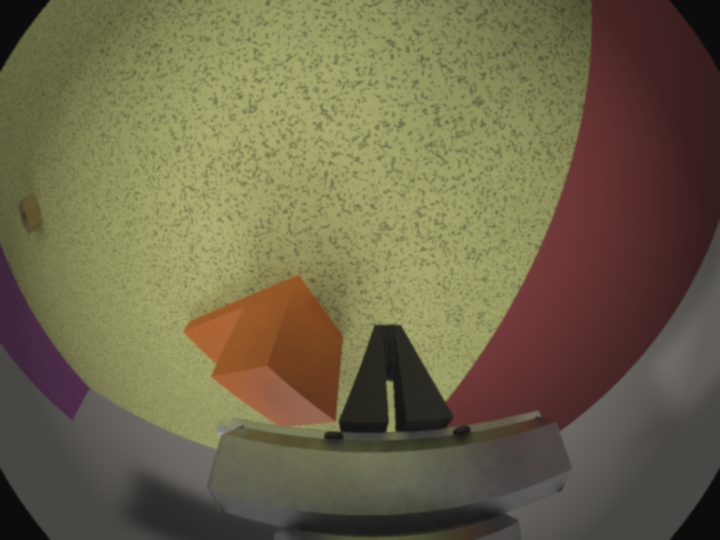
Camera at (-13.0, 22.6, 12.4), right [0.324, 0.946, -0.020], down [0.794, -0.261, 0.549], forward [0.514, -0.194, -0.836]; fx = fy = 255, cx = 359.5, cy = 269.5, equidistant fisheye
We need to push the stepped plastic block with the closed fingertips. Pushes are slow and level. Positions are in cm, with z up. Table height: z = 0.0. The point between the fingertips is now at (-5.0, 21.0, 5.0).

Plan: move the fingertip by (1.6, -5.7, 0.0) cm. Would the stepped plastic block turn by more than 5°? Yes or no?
No

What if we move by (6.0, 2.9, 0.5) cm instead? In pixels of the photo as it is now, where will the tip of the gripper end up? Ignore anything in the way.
(460, 392)

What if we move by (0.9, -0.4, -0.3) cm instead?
(382, 344)

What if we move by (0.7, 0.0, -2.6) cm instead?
(387, 305)

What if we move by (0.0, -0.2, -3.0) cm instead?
(379, 291)

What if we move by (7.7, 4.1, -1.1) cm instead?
(474, 379)

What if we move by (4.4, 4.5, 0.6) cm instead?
(489, 372)

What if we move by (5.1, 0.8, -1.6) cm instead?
(419, 365)

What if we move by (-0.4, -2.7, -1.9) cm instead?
(328, 311)
